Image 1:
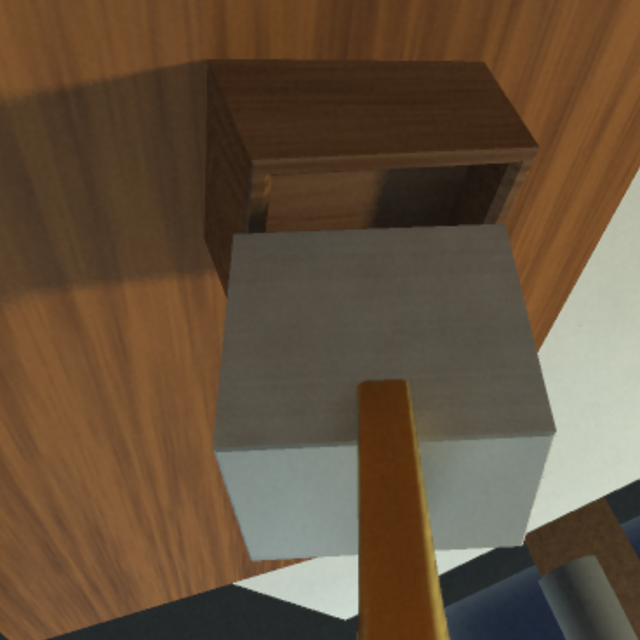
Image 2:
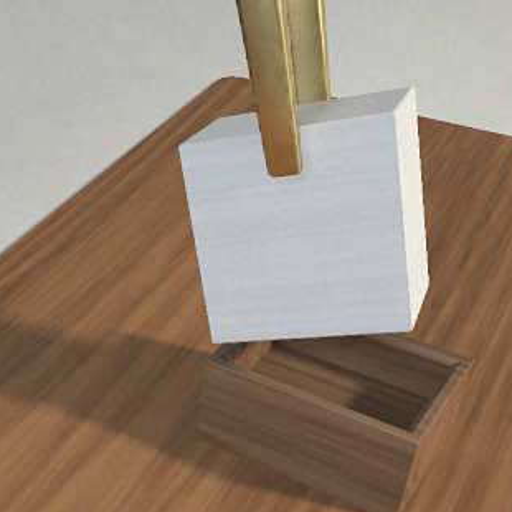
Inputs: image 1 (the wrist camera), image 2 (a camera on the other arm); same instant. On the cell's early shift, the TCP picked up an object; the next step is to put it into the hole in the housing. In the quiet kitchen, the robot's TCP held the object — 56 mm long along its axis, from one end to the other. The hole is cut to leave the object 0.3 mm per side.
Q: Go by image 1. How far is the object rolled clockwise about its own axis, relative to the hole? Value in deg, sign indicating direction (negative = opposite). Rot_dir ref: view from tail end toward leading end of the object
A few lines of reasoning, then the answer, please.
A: Across its leading end, its midline runs from (251, 303) to (492, 293)
Matched to the hole, that would run from (249, 281) to (486, 313)
So it's rolled about 13° counterclockwise
=> -13
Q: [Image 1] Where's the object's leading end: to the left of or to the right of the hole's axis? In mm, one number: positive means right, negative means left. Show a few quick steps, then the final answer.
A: Leading end at (372, 298), hole at (382, 243)
Gap along the axis ≈ 13.8 mm
Pushed straight in, it lands at (351, 253)
Its miss has a component of 32.9 px left
Scale that way ≈ 4.36 px/mm
Offset = 32.9 / 4.36 = 7.5 mm
=> -7.5
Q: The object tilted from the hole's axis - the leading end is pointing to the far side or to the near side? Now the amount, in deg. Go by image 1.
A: 16° to the far side
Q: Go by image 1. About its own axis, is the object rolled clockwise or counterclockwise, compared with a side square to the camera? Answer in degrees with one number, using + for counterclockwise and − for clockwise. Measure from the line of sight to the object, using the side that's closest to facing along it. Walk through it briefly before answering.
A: Across its leading end, its midline runs from (251, 303) to (492, 293)
Square to the camera, that would run from (251, 306) to (492, 290)
So it's rolled about 2° clockwise
=> -2
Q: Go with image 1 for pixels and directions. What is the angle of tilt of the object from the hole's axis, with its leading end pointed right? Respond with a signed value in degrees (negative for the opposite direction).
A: +14
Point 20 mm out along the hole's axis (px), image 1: (415, 308)
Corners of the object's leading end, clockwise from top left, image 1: (236, 234), (502, 224), (484, 350), (262, 360)
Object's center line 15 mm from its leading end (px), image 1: (375, 345)
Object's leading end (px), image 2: (321, 315)
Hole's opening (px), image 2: (340, 359)
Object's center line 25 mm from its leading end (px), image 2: (311, 230)
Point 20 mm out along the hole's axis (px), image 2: (353, 301)
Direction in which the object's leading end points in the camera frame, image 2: [0.21, 0.88, 0.43]
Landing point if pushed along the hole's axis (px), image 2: (314, 354)
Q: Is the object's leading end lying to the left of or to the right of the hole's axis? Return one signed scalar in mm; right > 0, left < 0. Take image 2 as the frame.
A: -7.8
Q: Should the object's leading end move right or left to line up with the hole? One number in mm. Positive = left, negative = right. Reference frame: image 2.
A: -7.8
